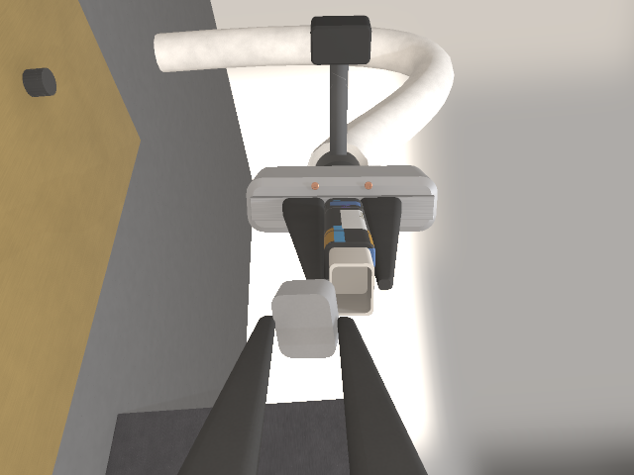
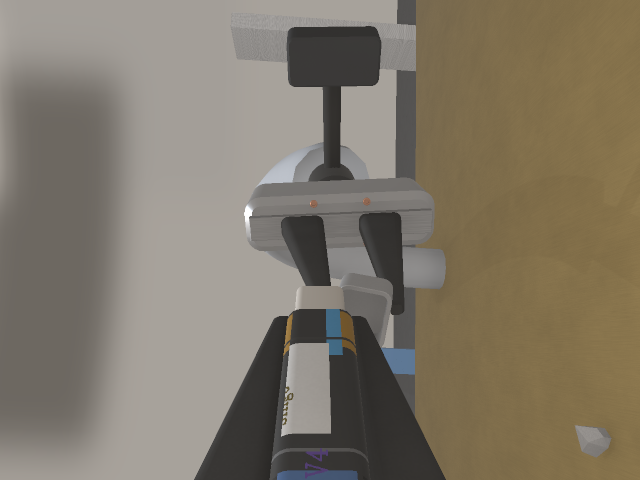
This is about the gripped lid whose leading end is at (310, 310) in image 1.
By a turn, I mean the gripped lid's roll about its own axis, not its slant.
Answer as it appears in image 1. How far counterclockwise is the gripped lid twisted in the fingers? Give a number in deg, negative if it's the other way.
9
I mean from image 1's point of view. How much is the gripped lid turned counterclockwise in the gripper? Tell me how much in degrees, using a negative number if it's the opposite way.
9
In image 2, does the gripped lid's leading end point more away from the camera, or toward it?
toward
